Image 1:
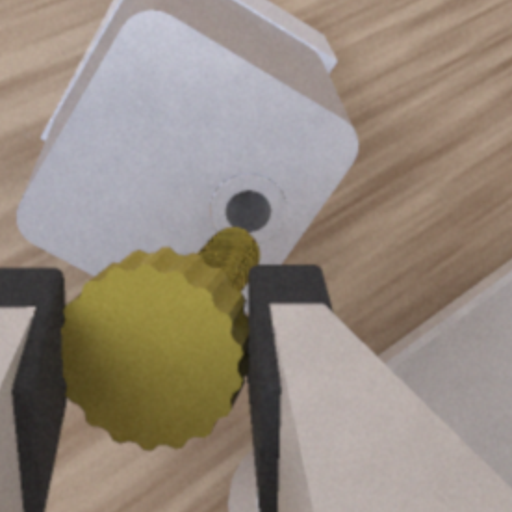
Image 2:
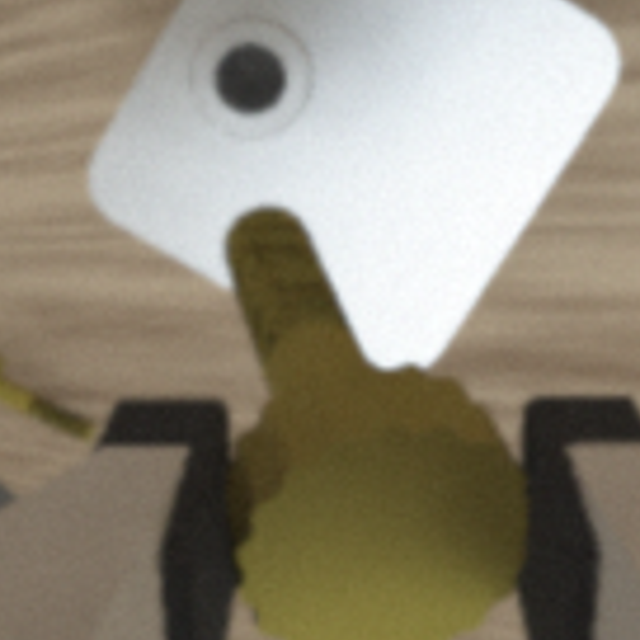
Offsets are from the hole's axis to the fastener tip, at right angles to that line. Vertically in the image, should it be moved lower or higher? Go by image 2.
Higher

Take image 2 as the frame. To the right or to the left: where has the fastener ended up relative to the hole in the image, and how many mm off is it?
To the right, 5 mm

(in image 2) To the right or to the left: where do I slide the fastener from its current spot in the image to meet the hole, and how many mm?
To the left, 5 mm

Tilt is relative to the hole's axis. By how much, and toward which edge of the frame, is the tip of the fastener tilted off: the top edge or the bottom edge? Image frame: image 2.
12° toward the top edge

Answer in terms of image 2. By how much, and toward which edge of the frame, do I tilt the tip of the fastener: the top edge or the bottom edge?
12° toward the bottom edge

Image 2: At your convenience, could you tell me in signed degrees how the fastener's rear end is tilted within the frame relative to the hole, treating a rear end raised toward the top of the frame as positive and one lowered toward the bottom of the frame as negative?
-12°

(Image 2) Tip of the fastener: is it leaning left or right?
Left.
